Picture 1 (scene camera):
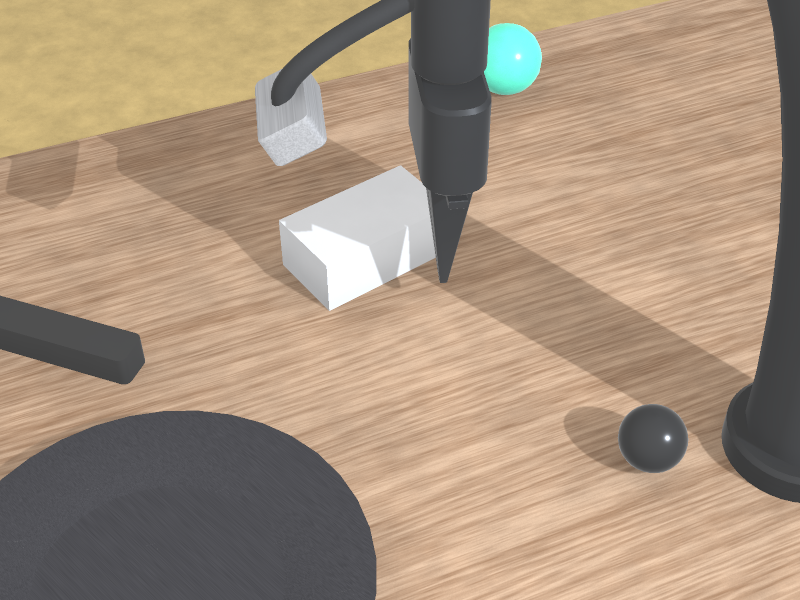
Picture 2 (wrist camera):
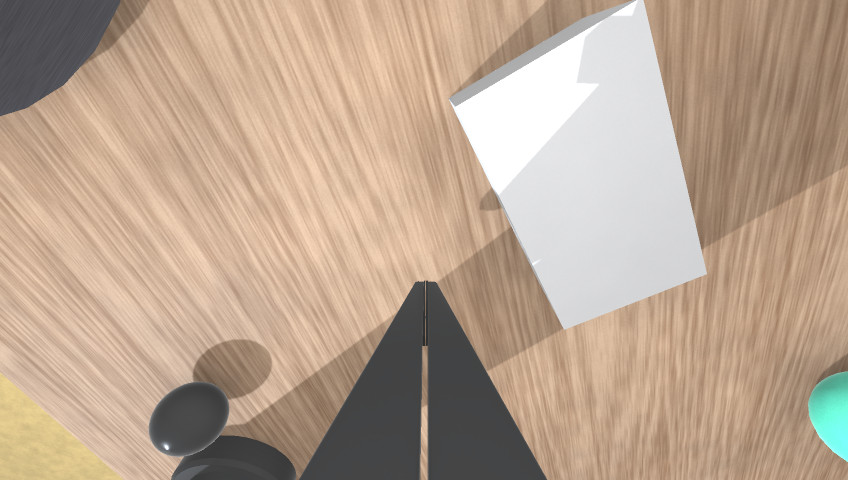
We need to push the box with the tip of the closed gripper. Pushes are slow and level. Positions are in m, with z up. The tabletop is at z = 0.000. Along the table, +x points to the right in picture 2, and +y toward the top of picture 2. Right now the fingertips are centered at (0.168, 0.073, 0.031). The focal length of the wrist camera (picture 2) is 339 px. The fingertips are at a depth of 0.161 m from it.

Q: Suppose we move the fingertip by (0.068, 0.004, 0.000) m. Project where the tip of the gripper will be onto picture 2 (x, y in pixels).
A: (571, 278)

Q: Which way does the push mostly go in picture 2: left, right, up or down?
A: right

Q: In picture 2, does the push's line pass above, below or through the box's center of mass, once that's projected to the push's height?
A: Below it

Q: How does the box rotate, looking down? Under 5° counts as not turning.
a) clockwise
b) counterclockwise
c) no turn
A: b
